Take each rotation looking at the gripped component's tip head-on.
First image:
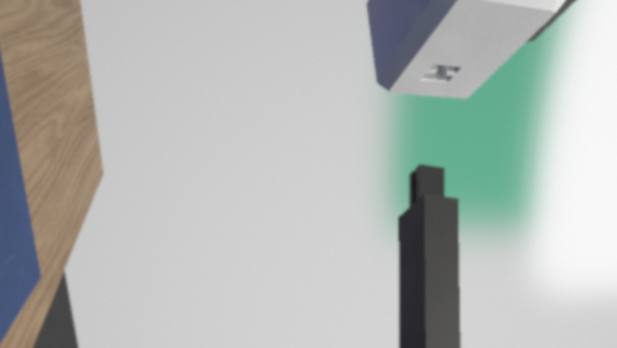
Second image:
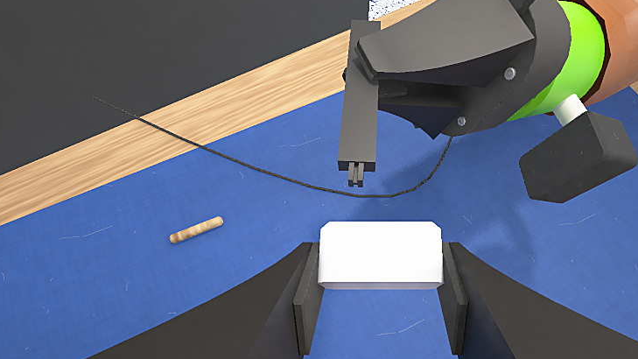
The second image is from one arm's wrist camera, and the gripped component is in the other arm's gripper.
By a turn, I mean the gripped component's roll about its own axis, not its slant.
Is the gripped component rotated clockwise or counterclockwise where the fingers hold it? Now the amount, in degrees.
counterclockwise, 23 degrees
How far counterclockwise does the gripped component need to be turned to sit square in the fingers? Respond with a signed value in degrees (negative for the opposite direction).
-23
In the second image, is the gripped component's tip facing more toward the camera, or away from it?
toward
